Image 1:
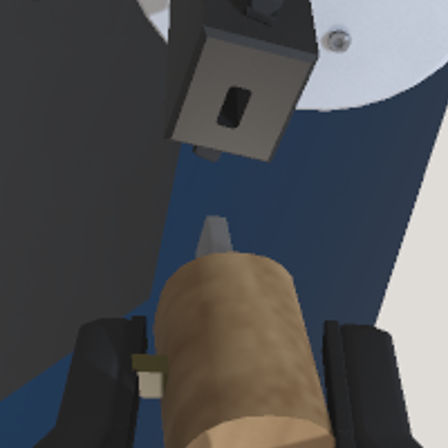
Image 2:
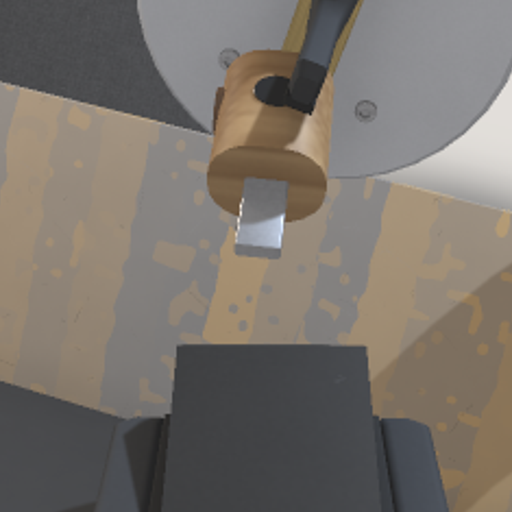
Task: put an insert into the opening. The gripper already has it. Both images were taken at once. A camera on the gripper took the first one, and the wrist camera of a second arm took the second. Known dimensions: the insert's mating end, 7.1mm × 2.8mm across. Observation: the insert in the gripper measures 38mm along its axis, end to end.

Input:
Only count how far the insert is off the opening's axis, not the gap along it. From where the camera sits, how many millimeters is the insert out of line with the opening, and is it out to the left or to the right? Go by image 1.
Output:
3.9 mm, to the left
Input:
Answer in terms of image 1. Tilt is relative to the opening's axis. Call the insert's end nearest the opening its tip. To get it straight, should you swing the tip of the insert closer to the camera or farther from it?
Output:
closer
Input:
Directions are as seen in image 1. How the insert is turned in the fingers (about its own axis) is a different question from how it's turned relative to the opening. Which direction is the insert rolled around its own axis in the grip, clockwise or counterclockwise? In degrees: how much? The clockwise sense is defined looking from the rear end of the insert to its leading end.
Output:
clockwise, 13°
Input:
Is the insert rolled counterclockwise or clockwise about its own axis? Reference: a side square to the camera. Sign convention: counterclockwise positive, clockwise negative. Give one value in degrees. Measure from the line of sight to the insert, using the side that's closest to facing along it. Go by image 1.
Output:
-21
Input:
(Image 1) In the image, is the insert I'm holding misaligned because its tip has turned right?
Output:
No
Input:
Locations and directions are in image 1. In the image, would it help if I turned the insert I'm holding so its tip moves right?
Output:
Yes
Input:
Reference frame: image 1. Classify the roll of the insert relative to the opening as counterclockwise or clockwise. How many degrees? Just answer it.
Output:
counterclockwise, 4°
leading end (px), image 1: [210, 235]
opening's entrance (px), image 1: [233, 107]
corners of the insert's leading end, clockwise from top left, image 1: [206, 214], [226, 216], [214, 255], [194, 253]
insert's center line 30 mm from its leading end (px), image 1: [242, 413]
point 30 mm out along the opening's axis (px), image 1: [239, 242]
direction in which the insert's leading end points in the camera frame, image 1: [-0.12, -0.63, 0.77]
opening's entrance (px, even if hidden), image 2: [261, 388]
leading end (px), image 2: [257, 251]
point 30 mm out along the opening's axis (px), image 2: [263, 228]
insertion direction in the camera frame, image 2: [-0.01, 0.74, -0.67]
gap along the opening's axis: 28.8 mm
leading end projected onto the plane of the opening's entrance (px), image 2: [254, 406]
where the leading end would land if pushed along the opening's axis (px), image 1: [208, 106]
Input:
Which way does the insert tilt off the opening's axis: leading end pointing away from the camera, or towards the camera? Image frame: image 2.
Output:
away
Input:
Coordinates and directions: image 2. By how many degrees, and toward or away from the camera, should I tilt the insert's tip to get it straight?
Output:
5 degrees, toward the camera.
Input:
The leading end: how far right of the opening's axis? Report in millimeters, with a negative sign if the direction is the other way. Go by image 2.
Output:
-0.9
